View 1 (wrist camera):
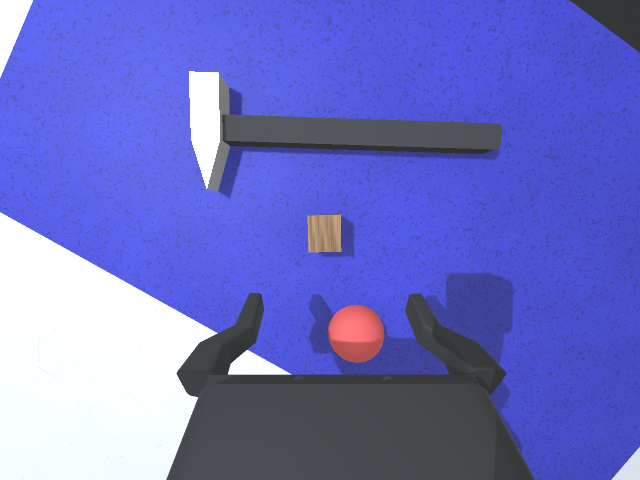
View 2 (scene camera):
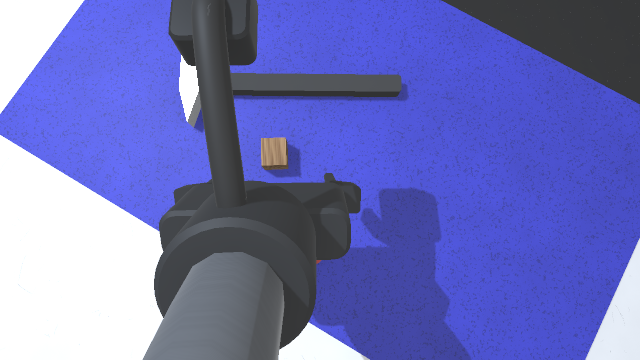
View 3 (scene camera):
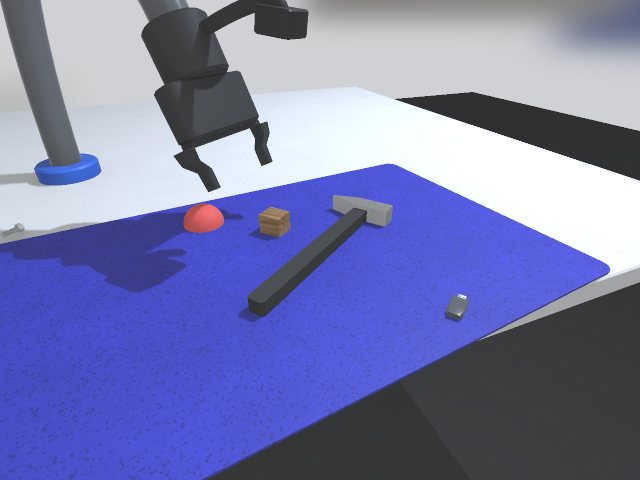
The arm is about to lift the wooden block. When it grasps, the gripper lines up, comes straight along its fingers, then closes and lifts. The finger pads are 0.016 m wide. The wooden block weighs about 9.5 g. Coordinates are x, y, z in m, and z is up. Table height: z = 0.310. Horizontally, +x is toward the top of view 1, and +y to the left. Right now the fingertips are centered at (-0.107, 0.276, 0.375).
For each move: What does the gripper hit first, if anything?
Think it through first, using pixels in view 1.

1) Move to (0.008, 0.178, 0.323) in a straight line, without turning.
Path of the gripper's tip: (335, 303) to (463, 128)
Height above the table: 0.065 m to 0.013 m
After 0.147 m, a finger hits the hammer at (396, 146).
Answer: The hammer
